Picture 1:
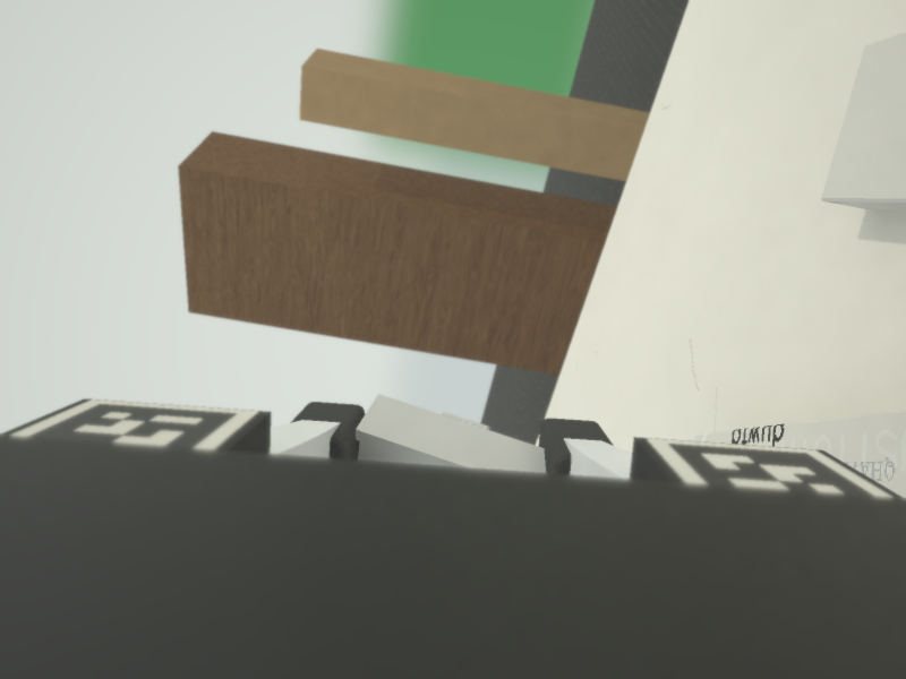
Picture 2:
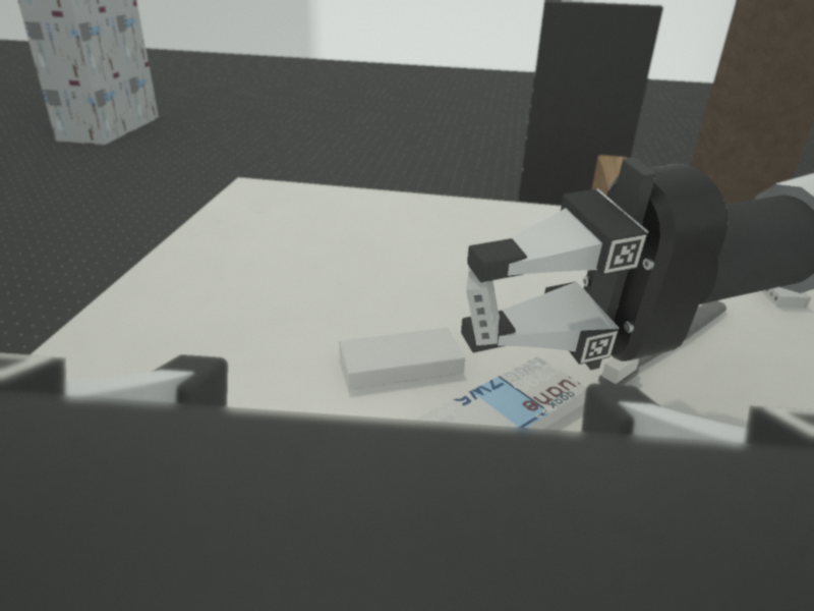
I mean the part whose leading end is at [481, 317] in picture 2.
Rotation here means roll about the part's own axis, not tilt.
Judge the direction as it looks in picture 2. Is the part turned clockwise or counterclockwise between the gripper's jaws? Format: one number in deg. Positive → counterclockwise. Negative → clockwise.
+14.3
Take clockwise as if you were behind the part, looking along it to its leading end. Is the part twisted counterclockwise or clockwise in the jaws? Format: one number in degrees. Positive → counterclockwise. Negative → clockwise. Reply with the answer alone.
-14.3
